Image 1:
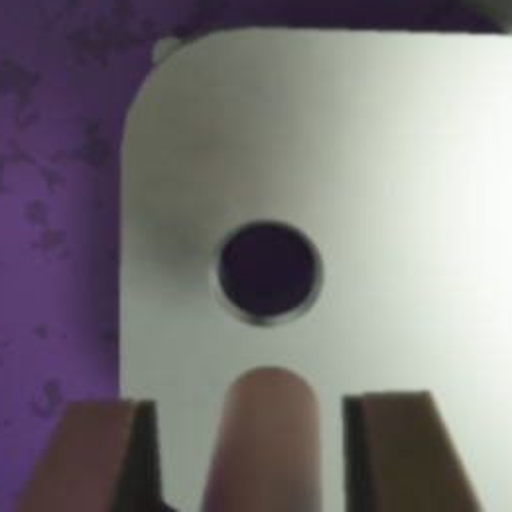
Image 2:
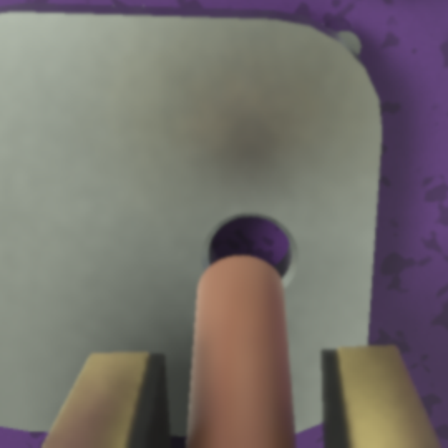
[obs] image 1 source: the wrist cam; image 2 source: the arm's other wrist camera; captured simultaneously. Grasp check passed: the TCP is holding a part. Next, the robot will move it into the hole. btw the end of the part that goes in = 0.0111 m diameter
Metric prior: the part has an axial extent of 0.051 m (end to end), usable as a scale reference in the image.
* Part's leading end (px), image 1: (270, 414)
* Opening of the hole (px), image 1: (266, 274)
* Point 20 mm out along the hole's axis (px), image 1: (262, 346)
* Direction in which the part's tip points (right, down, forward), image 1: [0.05, -0.08, 1.00]
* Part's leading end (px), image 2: (240, 292)
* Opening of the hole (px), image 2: (249, 257)
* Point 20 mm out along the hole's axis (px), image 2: (248, 327)
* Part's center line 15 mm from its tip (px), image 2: (241, 374)
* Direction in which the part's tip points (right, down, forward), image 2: [-0.01, -0.37, 0.93]
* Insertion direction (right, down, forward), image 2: [0.01, -0.25, 0.97]
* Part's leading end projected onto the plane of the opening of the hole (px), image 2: (243, 218)
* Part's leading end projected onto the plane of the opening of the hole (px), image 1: (273, 321)

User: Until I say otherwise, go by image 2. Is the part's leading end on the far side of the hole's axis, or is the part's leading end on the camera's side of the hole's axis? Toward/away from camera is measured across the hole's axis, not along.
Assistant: Camera's side

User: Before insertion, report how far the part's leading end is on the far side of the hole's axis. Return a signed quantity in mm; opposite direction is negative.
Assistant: -6.6

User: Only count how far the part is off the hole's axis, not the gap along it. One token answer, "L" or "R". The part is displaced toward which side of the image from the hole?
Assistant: L

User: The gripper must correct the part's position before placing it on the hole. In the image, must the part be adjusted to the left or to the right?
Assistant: To the right

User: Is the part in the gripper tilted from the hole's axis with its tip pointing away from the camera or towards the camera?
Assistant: Towards

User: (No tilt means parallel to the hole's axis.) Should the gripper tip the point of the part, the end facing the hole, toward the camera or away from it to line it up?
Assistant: Away from it

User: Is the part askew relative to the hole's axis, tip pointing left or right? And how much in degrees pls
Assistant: 1 degree left

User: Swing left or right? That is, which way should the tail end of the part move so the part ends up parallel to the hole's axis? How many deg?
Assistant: 1 degree left

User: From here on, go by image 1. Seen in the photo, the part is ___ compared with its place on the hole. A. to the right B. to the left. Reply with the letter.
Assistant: A
